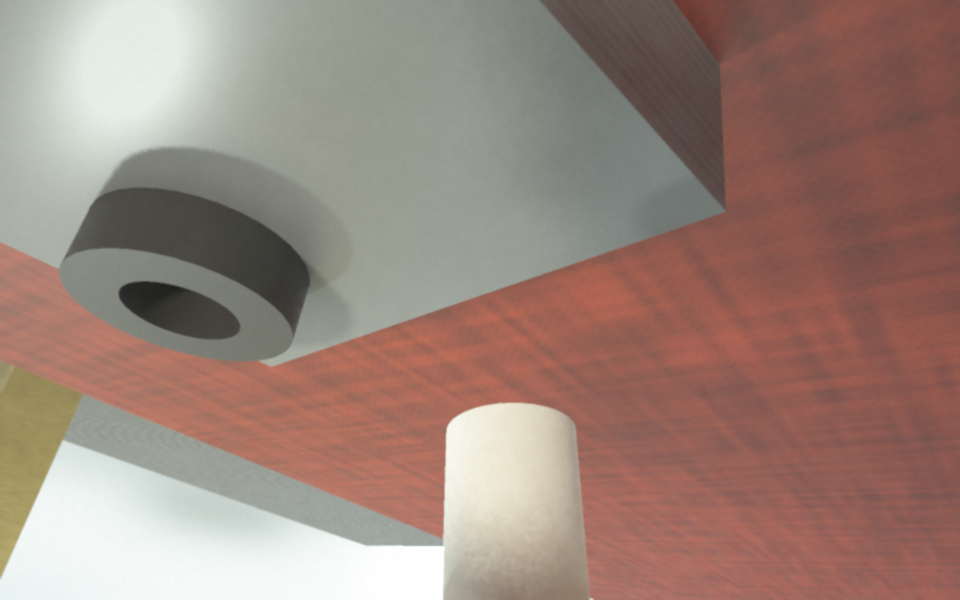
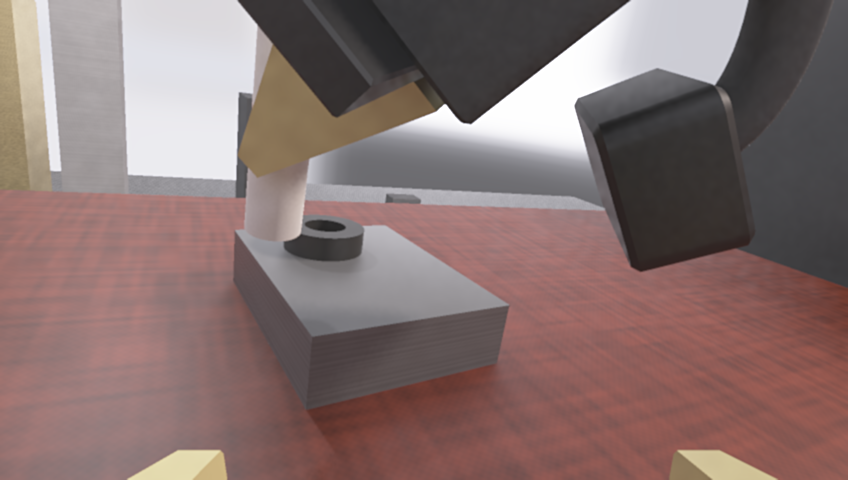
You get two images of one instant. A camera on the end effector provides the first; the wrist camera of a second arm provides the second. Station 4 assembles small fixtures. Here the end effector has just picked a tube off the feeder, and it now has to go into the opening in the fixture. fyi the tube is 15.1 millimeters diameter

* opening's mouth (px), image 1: [180, 312]
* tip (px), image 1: [511, 432]
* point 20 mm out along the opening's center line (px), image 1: [121, 462]
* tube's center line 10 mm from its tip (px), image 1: [513, 517]
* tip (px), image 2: [273, 228]
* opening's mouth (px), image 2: [325, 225]
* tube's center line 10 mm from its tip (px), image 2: [276, 195]
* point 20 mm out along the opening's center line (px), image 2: [329, 172]
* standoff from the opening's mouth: 10.5 mm
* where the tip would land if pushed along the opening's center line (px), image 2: [271, 263]
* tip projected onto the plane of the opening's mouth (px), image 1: [520, 352]
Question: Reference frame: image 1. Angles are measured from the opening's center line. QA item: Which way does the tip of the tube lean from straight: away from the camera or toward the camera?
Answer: The tip leans 8° away from the camera.
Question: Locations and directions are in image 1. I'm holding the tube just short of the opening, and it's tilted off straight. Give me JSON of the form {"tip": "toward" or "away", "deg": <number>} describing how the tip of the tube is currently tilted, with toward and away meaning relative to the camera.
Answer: {"tip": "away", "deg": 8}
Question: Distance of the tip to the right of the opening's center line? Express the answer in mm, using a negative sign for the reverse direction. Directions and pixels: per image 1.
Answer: +42.6
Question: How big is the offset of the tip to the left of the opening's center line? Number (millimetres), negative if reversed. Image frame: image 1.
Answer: -42.6
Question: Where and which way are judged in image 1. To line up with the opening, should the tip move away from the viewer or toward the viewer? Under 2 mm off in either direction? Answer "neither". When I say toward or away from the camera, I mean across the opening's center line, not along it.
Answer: away
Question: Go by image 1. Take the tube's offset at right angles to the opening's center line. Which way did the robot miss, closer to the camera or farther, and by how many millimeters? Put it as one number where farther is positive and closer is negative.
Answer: -12.6 mm
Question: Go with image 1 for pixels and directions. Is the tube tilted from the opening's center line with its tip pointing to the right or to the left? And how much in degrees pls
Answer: 6° left
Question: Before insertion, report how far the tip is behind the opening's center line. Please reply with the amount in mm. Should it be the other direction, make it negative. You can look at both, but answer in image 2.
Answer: -41.4
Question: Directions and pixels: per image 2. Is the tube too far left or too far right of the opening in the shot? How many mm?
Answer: Left, 16.1 mm
